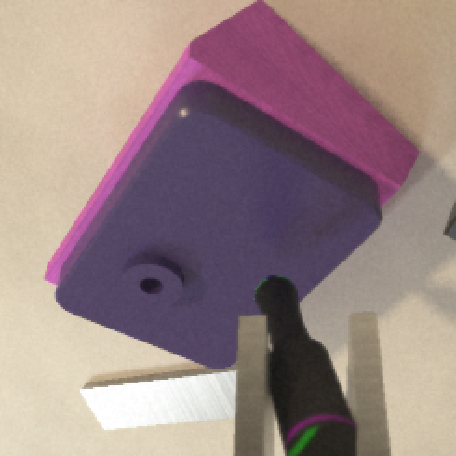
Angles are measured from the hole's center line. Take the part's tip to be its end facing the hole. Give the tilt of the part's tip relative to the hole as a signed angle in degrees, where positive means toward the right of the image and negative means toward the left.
-6°
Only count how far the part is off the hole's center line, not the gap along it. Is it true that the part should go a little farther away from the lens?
Yes
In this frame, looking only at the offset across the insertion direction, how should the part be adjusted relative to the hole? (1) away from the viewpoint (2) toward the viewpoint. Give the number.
1
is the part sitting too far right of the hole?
yes
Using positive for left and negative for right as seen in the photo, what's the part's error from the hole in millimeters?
-23.8 mm
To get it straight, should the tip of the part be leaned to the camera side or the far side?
Lean it 20° to the camera side.
